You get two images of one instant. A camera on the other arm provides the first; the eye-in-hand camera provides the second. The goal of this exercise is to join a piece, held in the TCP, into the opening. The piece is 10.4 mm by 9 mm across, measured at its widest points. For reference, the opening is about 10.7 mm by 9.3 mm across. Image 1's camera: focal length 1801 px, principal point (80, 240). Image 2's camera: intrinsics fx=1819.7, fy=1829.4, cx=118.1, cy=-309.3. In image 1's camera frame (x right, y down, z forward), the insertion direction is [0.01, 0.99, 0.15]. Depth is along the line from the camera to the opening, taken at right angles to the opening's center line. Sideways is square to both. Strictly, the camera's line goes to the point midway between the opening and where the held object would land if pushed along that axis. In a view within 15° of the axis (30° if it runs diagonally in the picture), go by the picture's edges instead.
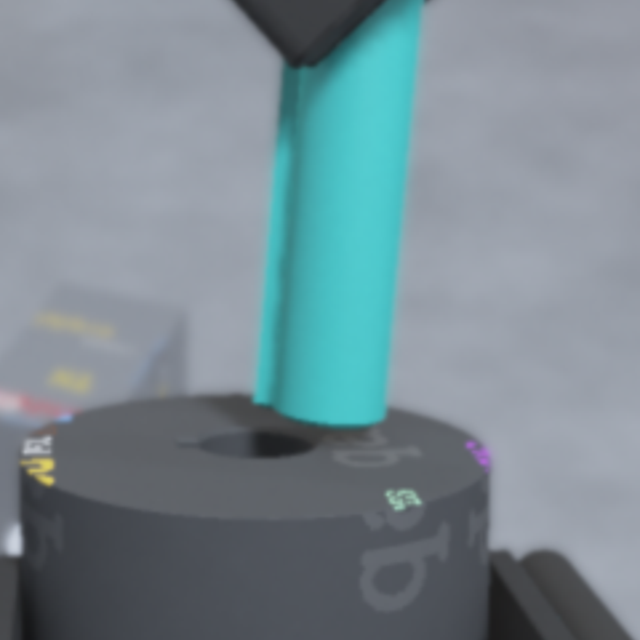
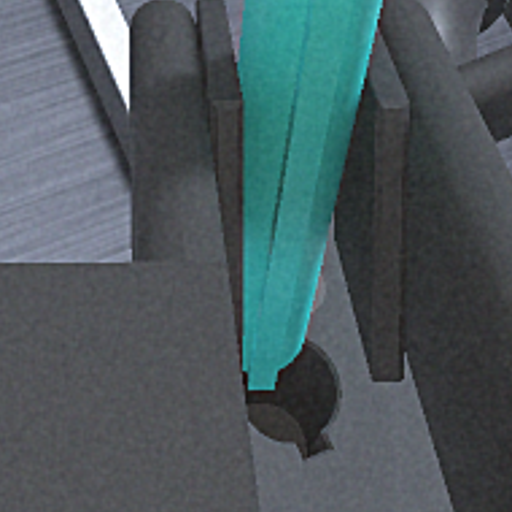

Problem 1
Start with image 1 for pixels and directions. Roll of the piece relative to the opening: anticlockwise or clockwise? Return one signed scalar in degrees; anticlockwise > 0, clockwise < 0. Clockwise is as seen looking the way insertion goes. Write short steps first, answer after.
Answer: Across its tip, its midline runs from (272, 407) to (385, 425)
Matched to the opening, that would run from (270, 412) to (386, 419)
So it's rolled about 22° clockwise
So: -22
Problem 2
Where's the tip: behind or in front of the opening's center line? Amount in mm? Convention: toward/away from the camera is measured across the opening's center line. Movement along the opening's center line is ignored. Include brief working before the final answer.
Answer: Image 1: tip at (328, 416), opening at (256, 441)
Image 2: tip at (257, 326), opening at (287, 389)
Let g be the gap along the axis, d the offset away from image 1's camera, and s the offset to the right in image 1
s ≈ 5.7 mm
In image 1 it looks 2.1 mm out along the axis: 0.97 g + 0.26 d - 0.01 s = 2.1
In image 2 it looks -4.8 mm across the axis (right is positive): -0.74 d - 0.67 s = -4.8
Solving: g = 1.9 mm, d = 1.3 mm
So: Behind, 1.3 mm
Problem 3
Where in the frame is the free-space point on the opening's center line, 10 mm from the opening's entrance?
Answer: (256, 319)
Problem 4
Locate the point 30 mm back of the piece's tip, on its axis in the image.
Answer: (361, 41)
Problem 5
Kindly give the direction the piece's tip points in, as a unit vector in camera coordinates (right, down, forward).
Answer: [-0.06, 0.99, 0.15]
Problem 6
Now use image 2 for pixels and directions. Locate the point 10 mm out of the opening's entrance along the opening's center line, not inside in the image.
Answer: (299, 362)
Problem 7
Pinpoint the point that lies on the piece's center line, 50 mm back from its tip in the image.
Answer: (297, 89)
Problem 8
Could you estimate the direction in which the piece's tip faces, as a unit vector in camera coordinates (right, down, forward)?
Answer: [0.00, 0.62, 0.79]
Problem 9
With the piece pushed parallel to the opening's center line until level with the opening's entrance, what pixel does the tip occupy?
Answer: (255, 332)
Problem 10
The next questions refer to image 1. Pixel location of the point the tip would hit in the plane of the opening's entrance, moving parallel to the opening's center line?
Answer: (328, 439)
